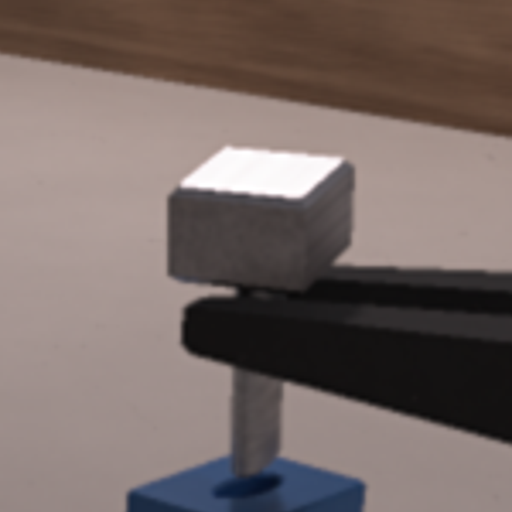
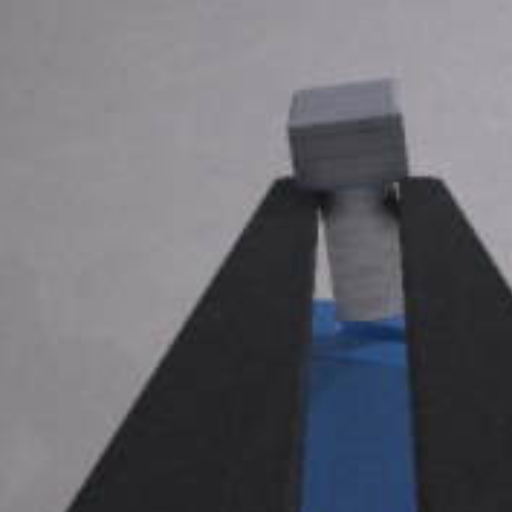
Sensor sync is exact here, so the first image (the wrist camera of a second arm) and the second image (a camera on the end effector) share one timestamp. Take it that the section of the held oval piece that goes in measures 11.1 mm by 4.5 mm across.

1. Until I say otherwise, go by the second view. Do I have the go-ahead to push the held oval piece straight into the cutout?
Not yet. Swing the held oval piece's tail end 7° to the right, pivoting on its tip. Twist it 15° clockwise, as seen from its tail end. Move the held oval piece 0.7 mm away from the viewer. Then guide it straight in.
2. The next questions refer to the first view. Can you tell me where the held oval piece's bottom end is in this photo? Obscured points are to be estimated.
[255, 461]
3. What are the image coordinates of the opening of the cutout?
[247, 485]
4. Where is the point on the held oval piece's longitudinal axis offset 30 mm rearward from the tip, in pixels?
[261, 207]
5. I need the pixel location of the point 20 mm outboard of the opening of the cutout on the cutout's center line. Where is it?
[264, 315]
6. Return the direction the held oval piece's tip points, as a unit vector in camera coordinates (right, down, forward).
[0.07, 0.87, 0.49]
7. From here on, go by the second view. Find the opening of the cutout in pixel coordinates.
[374, 332]
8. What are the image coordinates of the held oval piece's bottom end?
[373, 316]
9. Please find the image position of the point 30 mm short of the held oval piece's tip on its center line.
[347, 124]
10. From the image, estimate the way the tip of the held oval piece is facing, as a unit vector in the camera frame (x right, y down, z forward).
[0.12, 0.93, 0.34]
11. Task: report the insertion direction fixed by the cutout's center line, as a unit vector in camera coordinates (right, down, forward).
[0.00, 0.93, 0.37]
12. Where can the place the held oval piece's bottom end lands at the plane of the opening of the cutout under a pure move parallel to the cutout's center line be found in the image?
[373, 334]
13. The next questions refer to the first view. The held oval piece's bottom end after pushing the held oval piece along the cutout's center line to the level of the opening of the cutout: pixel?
[253, 487]
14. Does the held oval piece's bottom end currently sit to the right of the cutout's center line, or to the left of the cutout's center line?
right
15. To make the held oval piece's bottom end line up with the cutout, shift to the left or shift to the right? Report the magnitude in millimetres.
left, 0.6 mm
